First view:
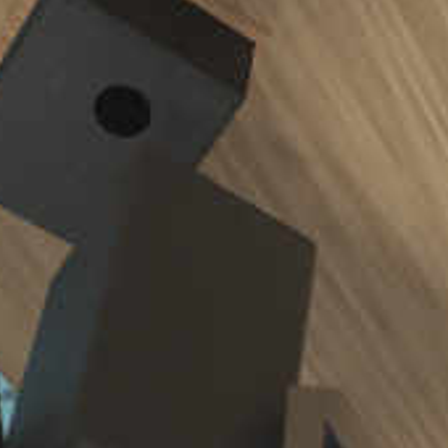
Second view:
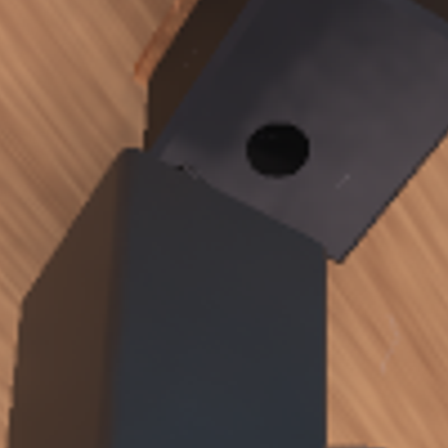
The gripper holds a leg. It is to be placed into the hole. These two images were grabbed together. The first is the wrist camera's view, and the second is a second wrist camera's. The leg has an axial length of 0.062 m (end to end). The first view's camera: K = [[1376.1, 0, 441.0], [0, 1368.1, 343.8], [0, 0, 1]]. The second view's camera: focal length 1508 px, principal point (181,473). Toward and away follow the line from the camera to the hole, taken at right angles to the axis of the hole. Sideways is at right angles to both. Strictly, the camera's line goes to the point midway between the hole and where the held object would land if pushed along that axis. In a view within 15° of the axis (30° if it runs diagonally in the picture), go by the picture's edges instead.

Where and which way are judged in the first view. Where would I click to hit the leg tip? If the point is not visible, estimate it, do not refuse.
(198,200)
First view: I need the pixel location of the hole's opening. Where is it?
(122,111)
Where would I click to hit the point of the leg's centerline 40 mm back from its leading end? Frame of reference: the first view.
(155,398)
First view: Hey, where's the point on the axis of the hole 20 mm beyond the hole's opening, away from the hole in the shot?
(96,184)
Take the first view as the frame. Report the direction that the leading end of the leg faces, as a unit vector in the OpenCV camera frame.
[-0.05, -0.55, 0.83]
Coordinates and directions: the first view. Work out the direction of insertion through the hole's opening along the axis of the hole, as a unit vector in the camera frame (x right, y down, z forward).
[-0.05, -0.55, 0.83]
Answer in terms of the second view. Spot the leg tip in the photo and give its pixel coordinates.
(176,187)
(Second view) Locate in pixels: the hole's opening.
(277,150)
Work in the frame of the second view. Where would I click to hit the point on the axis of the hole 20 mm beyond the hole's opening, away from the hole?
(281,258)
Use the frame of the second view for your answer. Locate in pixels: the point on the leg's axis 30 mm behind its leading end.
(165,379)
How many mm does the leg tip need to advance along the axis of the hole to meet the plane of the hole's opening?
14 mm
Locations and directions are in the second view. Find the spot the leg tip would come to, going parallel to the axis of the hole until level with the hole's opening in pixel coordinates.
(180,114)
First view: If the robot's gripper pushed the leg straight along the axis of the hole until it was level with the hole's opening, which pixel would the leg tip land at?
(209,148)
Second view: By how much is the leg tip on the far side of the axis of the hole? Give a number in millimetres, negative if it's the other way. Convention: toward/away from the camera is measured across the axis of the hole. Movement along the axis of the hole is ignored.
-4
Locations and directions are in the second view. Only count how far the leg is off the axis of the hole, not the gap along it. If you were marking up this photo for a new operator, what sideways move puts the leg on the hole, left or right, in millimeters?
Right, 11 mm
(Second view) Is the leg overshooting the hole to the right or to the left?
left
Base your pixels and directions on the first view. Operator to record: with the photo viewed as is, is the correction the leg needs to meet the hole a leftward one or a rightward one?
Leftward
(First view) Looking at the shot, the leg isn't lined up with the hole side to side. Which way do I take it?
Left
